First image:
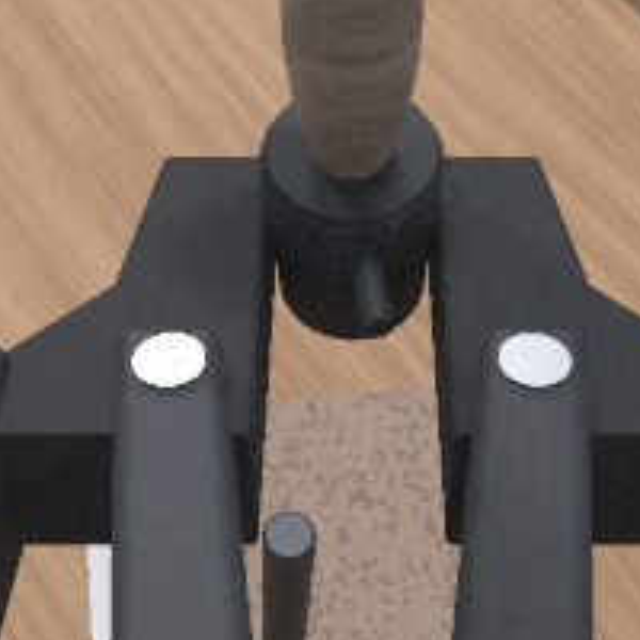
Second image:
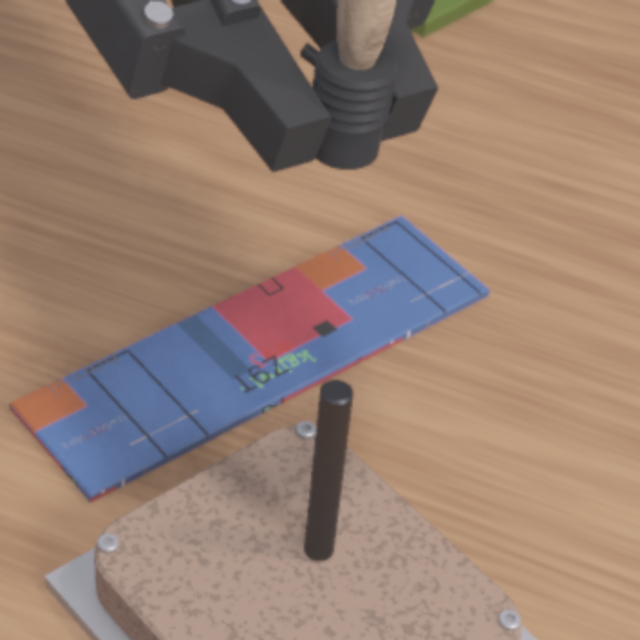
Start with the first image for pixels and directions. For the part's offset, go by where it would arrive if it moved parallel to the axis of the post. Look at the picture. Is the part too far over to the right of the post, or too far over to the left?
right
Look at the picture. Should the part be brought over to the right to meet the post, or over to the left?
left
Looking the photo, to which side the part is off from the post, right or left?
Right
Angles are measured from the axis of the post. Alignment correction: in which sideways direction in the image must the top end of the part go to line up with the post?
Right
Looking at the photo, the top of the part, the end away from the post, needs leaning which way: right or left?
right
